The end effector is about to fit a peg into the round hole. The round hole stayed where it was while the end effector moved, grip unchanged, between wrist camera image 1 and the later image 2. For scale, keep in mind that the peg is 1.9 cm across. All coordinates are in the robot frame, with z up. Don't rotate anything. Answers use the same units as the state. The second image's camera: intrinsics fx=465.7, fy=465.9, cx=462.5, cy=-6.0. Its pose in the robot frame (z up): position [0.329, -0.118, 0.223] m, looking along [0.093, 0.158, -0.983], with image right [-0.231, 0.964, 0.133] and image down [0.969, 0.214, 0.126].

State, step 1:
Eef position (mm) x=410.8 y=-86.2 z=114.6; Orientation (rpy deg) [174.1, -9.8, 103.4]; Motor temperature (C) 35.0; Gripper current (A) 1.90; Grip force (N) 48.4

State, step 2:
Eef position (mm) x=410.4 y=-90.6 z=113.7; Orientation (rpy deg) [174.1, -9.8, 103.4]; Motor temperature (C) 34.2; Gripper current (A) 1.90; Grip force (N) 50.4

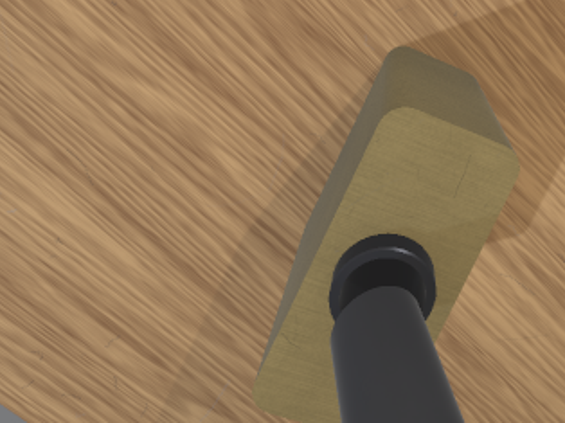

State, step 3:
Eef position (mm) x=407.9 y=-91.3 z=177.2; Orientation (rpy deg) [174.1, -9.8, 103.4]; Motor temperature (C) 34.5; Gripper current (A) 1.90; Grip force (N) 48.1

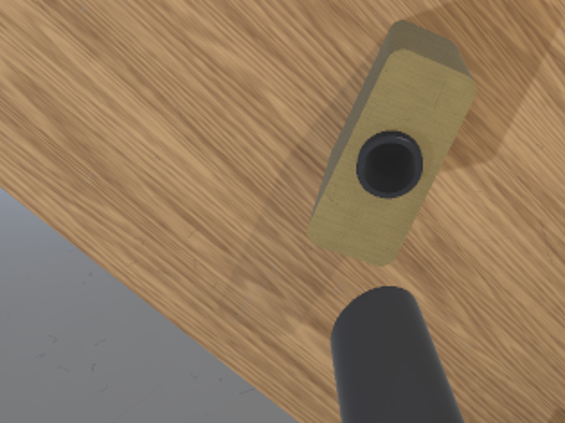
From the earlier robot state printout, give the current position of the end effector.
x=407.9 y=-91.3 z=177.2

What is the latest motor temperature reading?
34.5 C

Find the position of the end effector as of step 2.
x=410.4 y=-90.6 z=113.7
